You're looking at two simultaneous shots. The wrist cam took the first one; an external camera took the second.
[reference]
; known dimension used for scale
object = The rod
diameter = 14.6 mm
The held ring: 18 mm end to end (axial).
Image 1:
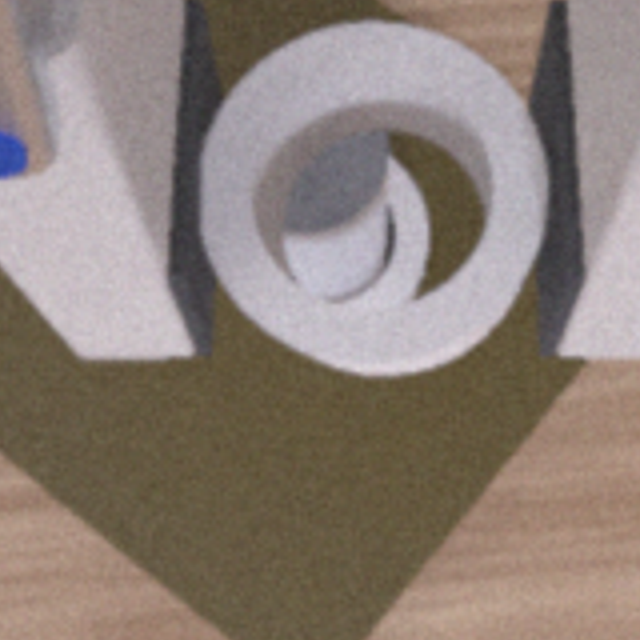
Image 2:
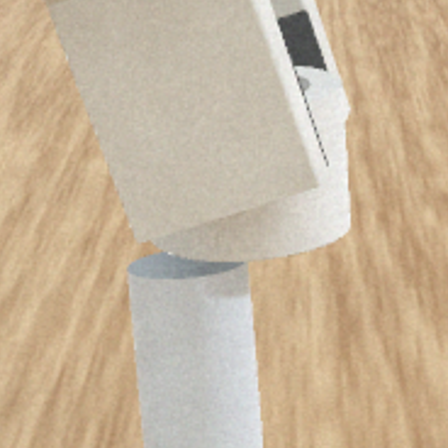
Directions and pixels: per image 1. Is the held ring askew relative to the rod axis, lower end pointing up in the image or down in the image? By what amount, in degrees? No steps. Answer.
1° up

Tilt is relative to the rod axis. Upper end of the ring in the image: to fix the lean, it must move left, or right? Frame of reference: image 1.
right

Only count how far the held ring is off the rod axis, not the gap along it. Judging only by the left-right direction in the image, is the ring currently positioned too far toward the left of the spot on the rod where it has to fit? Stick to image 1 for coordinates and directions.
No

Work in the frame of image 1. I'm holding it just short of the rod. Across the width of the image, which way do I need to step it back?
To the left.

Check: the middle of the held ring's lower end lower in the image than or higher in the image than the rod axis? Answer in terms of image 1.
lower

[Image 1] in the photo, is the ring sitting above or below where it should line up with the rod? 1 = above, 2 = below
2
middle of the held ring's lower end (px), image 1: (384, 228)
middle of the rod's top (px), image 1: (304, 151)
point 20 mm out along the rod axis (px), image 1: (289, 89)
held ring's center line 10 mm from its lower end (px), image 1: (377, 208)
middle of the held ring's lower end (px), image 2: (251, 231)
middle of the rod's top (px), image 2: (187, 263)
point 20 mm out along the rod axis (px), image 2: (173, 101)
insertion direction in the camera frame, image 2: [0.06, 0.98, 0.20]
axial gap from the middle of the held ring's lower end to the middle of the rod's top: 0.0018 m
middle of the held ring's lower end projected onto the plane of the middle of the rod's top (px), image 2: (252, 245)
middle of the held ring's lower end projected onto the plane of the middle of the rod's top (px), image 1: (384, 231)

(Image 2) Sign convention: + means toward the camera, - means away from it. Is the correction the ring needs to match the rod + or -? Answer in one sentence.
The correction is +.

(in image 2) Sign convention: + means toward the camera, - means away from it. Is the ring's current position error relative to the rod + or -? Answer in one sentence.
The error is -.

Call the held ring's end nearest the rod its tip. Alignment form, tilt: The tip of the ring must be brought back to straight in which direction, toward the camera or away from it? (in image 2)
The tip must be brought back 3° toward the camera.
